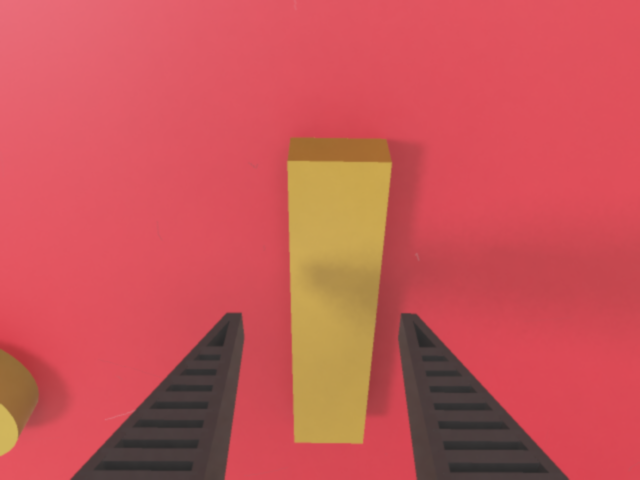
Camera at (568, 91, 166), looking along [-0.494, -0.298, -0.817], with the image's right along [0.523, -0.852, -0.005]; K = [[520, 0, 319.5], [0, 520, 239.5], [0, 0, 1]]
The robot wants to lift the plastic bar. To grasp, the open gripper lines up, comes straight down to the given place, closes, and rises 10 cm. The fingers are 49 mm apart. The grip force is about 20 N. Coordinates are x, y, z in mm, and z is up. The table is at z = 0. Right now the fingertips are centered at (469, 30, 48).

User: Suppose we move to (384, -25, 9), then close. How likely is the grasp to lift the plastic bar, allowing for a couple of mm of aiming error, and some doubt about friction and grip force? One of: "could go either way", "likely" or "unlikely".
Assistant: likely

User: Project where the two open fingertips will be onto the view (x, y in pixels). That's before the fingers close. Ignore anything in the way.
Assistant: (275, 418) and (375, 418)

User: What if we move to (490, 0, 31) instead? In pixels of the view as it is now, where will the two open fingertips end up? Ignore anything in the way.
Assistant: (358, 285) and (502, 286)

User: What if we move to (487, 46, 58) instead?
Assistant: (217, 290) and (397, 291)

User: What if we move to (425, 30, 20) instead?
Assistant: (202, 342) and (325, 342)

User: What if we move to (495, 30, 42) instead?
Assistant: (283, 257) and (447, 258)
